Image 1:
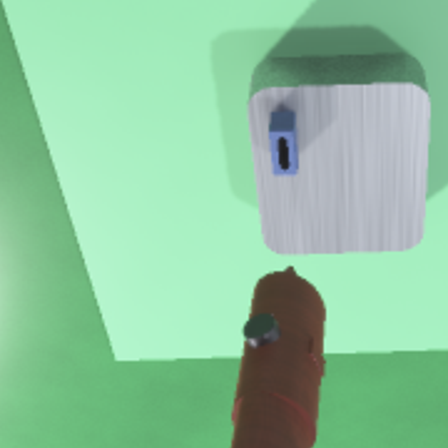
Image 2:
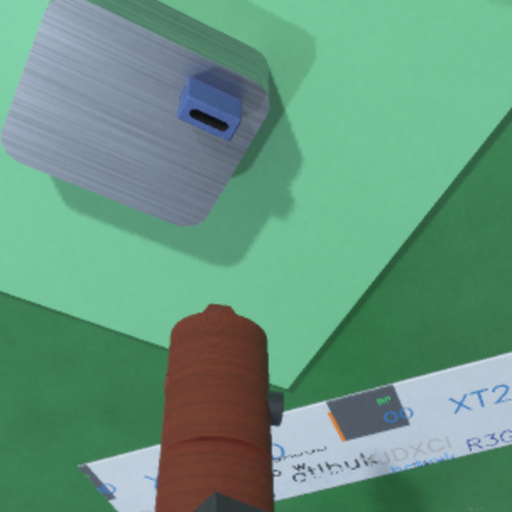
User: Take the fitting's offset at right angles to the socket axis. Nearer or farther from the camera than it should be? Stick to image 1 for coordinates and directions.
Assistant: nearer

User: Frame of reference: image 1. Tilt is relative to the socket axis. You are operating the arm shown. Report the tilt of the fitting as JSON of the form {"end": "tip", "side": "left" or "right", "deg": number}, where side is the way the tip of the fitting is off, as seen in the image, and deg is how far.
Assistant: {"end": "tip", "side": "right", "deg": 3}

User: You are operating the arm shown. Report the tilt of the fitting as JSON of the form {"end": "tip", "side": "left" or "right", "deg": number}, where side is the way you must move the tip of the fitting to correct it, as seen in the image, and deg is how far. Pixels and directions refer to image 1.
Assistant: {"end": "tip", "side": "left", "deg": 3}

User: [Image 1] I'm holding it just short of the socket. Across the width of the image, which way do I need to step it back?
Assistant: To the left.

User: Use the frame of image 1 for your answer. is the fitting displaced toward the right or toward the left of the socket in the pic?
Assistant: toward the right

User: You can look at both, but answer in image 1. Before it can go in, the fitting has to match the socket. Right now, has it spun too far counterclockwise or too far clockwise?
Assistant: counterclockwise

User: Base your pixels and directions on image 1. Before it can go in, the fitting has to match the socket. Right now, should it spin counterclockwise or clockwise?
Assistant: clockwise

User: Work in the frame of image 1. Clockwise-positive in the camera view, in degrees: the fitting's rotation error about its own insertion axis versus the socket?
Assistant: -17°
